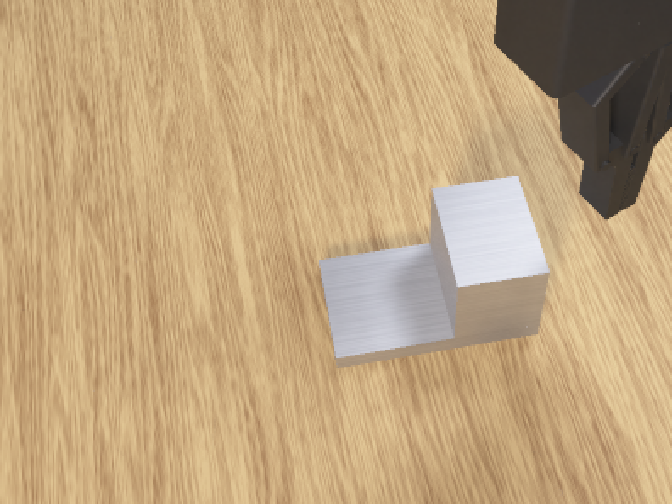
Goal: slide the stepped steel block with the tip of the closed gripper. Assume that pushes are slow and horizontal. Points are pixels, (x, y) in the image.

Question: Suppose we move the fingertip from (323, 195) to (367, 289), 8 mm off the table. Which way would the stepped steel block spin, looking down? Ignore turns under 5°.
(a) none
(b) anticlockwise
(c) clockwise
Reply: b

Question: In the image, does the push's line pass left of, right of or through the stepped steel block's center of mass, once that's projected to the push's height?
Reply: Left of it

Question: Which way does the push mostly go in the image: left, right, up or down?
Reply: down
